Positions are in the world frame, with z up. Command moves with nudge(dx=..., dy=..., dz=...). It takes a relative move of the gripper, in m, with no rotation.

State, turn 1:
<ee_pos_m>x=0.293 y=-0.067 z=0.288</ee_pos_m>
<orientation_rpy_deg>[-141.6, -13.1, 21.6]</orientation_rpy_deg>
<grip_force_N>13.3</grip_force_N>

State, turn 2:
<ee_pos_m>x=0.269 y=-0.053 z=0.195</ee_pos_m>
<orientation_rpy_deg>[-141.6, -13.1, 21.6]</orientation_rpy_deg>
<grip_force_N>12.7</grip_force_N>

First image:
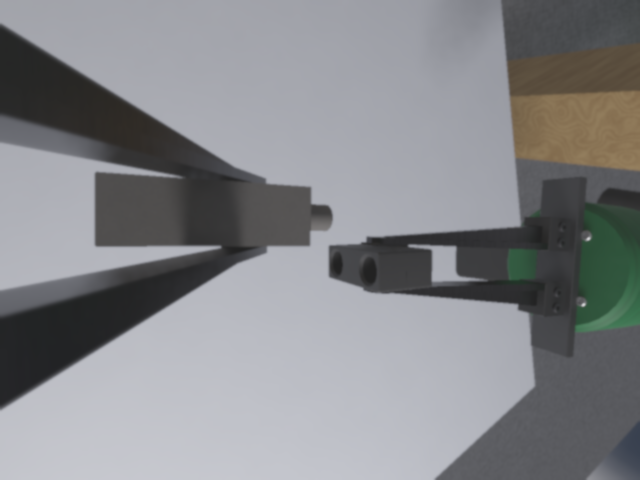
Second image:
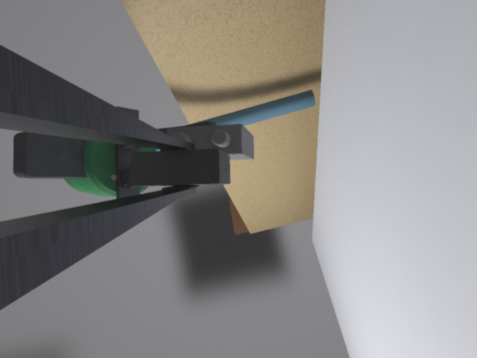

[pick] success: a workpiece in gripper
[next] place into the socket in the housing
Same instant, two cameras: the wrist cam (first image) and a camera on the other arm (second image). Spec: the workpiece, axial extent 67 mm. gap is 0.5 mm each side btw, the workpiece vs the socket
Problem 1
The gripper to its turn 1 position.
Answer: nudge(dx=0.024, dy=-0.014, dz=0.093)

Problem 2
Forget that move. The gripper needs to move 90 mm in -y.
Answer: nudge(dx=0.000, dy=-0.090, dz=0.000)
